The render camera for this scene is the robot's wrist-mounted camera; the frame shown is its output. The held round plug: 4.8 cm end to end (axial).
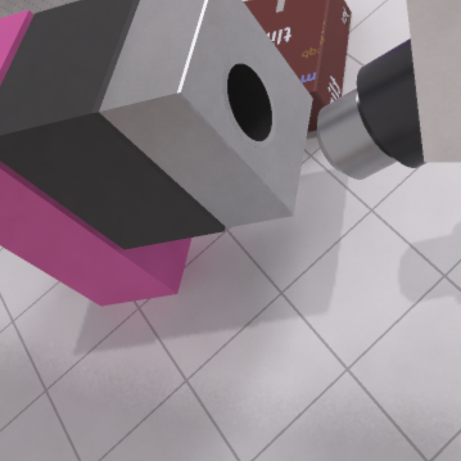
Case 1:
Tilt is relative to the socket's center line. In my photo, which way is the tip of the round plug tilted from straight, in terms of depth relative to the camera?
Away from the camera
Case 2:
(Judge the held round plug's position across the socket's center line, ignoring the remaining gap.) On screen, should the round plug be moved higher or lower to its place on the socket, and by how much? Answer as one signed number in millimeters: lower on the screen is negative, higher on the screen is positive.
+12.1 mm
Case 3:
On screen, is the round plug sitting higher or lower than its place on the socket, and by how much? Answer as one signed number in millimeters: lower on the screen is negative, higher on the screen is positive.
-12.1 mm
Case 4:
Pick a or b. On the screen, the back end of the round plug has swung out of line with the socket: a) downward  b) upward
b
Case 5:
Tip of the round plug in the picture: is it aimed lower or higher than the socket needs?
lower
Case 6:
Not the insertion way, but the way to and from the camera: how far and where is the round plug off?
4.4 mm too close to the camera
